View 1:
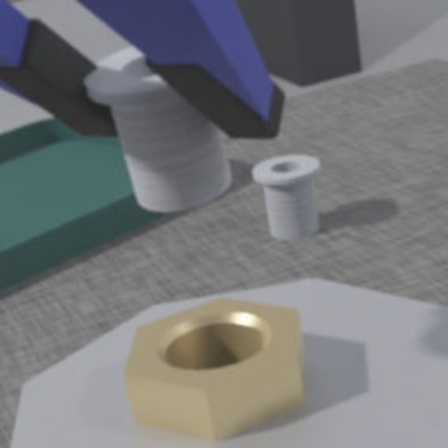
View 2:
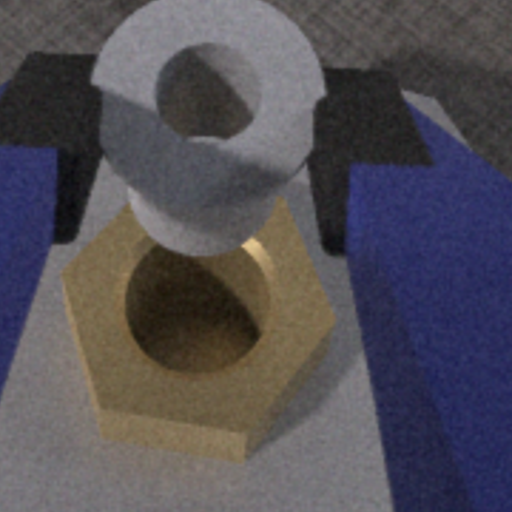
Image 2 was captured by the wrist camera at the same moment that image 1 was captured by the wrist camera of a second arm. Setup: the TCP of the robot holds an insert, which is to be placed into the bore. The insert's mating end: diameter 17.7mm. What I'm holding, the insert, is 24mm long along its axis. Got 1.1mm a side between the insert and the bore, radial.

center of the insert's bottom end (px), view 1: (184, 187)
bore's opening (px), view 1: (213, 340)
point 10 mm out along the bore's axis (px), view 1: (205, 294)
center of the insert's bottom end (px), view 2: (203, 180)
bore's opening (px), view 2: (198, 295)
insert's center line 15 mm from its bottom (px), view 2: (206, 128)
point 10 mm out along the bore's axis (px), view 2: (200, 263)
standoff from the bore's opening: 32 mm
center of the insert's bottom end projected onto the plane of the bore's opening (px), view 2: (196, 297)
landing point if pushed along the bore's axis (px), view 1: (212, 341)
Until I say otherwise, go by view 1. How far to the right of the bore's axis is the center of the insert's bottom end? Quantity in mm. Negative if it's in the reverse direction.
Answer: 0
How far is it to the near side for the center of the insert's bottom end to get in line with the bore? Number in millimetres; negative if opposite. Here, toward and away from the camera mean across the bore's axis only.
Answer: 0
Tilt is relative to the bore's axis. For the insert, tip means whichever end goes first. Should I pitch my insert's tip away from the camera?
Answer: No.
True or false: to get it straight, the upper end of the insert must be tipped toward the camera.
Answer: False
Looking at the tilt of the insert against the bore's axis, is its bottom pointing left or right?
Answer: right
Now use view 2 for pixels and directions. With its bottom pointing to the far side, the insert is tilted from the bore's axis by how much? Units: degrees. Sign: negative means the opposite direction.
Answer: 8
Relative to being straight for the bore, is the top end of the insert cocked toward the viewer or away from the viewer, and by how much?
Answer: Toward the viewer, 8°
